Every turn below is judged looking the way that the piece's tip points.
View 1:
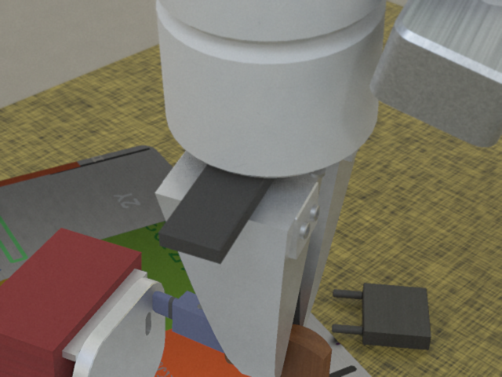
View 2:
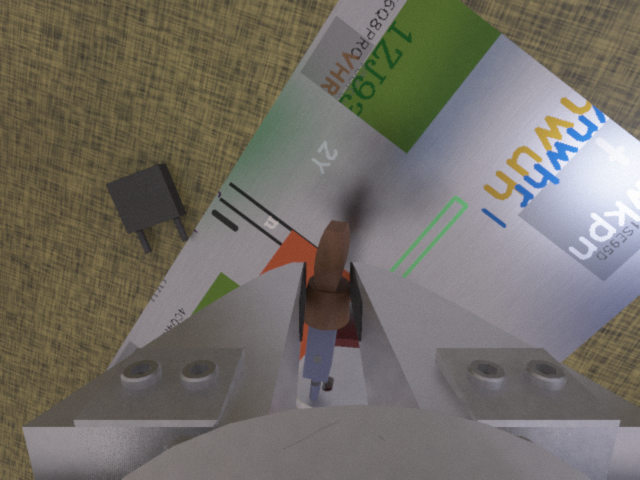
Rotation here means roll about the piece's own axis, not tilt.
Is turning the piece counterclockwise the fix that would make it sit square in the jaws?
yes
